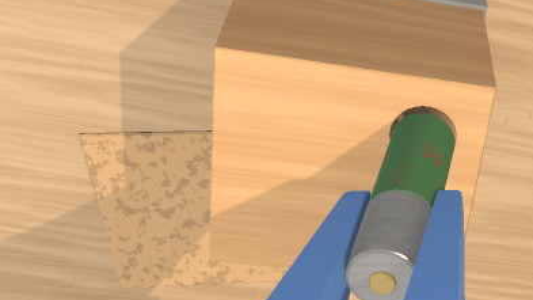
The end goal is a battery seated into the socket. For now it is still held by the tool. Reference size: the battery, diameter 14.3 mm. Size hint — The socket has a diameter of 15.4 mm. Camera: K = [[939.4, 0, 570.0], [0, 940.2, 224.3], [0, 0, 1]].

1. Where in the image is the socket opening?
(423, 135)

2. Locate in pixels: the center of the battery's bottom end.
(424, 139)

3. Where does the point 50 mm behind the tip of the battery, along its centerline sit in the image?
(383, 280)

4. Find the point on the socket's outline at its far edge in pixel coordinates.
(424, 164)

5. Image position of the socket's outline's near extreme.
(422, 106)

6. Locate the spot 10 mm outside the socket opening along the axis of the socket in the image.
(424, 158)

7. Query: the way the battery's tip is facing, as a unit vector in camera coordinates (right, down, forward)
[0.03, -0.59, 0.80]

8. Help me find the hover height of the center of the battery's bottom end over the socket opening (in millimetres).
2.8 mm

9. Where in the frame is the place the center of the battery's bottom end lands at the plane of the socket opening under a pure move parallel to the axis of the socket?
(423, 133)

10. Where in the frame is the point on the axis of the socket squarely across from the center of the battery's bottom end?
(423, 141)

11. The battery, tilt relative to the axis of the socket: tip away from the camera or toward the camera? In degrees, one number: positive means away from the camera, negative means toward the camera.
-2

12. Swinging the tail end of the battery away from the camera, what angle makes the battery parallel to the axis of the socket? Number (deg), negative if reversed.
-2

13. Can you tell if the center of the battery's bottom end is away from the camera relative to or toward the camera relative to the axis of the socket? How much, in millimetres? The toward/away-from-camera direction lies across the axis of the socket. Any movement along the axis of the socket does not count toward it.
Toward, 0.5 mm

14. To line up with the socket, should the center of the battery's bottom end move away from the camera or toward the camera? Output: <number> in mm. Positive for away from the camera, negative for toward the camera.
0.5

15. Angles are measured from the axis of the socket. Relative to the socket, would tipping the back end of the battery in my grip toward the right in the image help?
Yes
